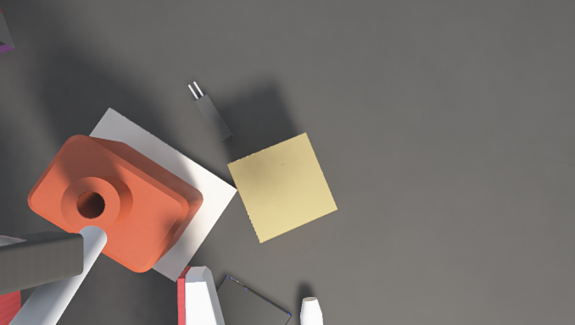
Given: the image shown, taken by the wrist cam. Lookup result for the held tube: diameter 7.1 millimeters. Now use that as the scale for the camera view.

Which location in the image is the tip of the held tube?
(92, 237)

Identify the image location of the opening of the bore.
(90, 205)

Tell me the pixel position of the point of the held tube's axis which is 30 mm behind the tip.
(42, 310)

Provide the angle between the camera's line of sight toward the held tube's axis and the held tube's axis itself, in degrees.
34°

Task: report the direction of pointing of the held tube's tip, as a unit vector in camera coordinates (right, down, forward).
[-0.13, -0.35, 0.93]

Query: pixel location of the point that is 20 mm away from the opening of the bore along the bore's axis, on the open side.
(60, 212)

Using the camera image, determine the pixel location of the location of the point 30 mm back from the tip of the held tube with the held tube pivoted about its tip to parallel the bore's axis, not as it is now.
(38, 261)

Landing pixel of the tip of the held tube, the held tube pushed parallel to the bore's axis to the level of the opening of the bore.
(106, 231)

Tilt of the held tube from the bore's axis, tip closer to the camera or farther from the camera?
Closer

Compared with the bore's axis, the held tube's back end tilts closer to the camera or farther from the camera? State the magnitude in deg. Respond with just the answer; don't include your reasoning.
Farther, 7°

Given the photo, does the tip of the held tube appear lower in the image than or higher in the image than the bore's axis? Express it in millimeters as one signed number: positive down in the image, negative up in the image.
9

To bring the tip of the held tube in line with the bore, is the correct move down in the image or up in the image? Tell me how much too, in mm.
Up, 9 mm

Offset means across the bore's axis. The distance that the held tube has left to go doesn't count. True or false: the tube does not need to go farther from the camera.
False

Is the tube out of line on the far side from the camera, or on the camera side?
On the camera side, 2 mm.
